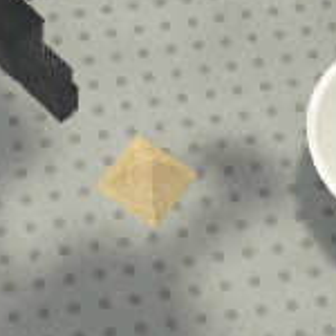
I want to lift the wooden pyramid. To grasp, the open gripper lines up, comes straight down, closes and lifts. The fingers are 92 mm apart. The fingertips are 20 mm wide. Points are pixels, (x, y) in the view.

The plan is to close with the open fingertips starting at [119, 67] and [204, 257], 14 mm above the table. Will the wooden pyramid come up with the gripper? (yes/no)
no
